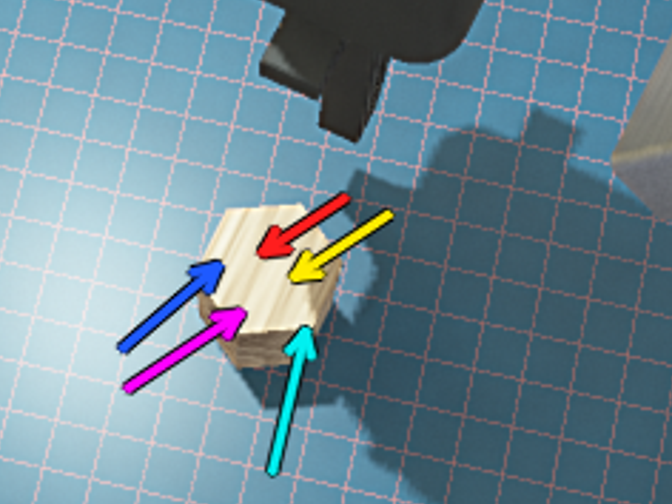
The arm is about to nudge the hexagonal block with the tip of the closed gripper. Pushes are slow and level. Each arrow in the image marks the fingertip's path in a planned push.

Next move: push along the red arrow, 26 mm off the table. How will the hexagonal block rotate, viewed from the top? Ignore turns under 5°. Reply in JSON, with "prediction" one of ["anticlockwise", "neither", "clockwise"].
{"prediction": "anticlockwise"}
